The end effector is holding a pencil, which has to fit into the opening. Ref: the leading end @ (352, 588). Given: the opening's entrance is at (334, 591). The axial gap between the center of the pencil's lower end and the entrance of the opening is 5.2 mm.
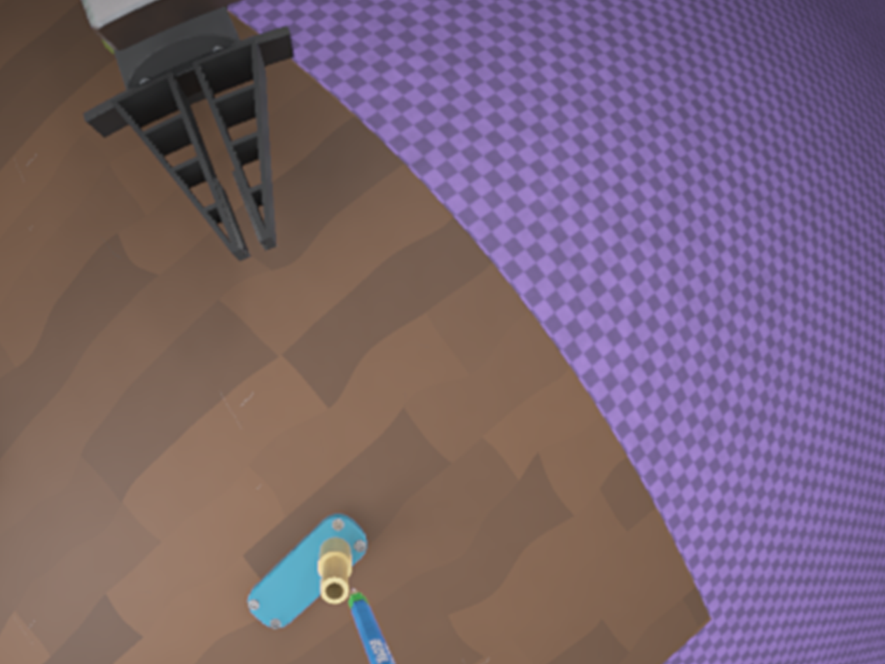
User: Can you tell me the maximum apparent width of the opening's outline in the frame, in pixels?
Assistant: 19 px

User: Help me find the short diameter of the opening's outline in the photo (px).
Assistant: 18 px

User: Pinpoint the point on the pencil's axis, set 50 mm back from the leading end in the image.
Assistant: (377, 649)

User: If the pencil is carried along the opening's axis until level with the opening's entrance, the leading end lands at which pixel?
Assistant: (352, 584)

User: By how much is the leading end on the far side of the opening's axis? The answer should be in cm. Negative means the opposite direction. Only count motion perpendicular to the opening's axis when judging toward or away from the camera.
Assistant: -0.32

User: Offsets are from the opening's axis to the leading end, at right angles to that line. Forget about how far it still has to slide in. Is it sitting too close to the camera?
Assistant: Yes

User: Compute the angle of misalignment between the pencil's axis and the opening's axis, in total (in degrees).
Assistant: 8°
